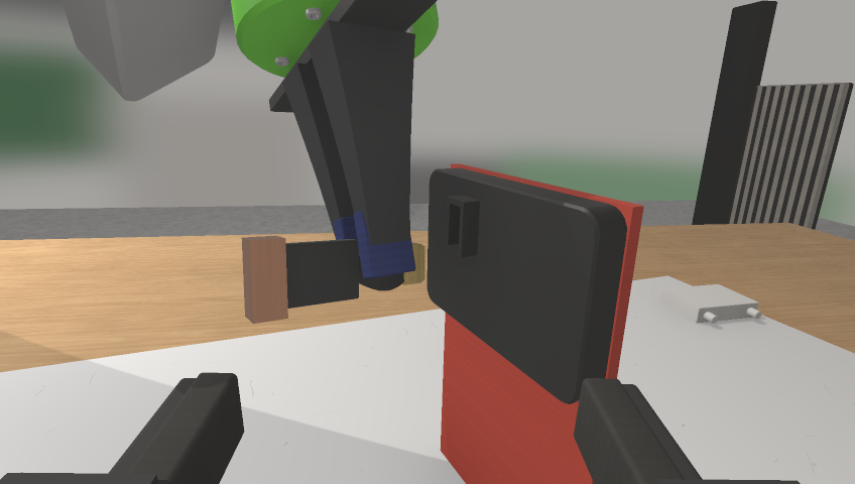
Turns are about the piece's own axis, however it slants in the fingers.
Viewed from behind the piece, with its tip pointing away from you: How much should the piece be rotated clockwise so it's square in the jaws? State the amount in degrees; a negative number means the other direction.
-12
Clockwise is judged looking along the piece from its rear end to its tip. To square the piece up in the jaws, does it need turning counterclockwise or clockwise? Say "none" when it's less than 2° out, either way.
Counterclockwise
